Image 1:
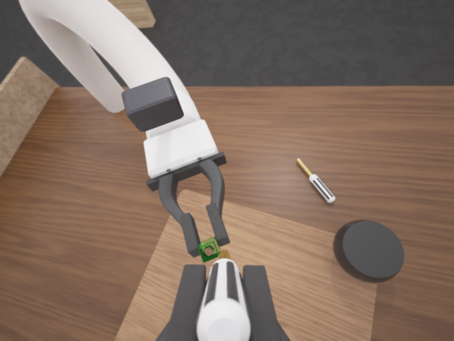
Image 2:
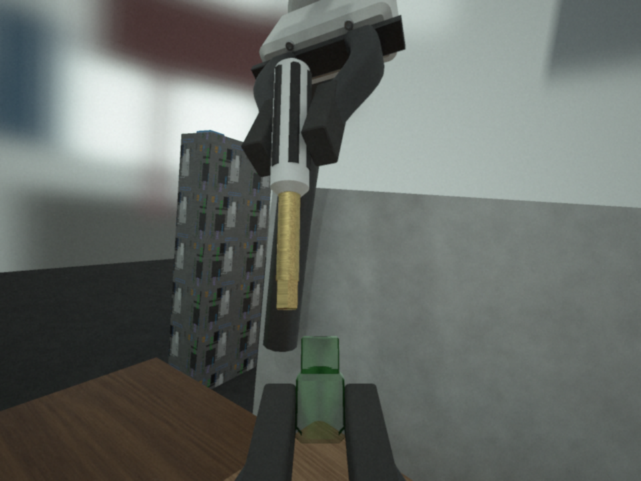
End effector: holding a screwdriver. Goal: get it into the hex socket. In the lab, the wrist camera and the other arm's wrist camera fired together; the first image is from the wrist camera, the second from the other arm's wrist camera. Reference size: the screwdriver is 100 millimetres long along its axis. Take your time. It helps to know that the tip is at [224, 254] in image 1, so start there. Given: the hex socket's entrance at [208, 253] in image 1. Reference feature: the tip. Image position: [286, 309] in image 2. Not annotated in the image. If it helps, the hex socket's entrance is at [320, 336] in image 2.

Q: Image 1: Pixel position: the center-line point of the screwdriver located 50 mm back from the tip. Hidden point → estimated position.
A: [224, 276]
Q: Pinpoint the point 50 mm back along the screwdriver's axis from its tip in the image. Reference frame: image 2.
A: [289, 176]
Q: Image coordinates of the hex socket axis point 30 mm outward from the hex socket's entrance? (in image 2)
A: [320, 247]
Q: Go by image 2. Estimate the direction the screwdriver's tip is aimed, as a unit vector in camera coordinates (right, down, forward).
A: [0.00, 0.97, -0.23]
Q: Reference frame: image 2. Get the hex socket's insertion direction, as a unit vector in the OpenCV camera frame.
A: [0.00, 0.97, -0.23]
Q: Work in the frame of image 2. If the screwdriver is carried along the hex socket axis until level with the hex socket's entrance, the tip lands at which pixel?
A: [286, 336]
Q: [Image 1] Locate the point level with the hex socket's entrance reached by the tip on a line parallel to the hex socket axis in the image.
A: [224, 252]
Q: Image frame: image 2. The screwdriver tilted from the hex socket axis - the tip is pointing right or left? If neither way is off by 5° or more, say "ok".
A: ok
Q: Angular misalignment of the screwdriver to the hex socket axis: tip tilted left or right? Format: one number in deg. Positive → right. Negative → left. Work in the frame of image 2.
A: 0
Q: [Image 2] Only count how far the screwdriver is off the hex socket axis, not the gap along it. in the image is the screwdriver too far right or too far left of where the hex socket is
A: too far left
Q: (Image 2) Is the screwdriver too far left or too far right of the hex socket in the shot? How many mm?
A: Left, 11.4 mm
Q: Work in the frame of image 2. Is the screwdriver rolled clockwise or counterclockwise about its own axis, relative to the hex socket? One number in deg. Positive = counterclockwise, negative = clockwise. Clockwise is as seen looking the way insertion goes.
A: -22
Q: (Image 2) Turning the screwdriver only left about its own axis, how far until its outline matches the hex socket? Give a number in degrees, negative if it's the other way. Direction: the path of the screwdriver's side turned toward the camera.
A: -22
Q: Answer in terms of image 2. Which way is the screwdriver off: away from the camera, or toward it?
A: away
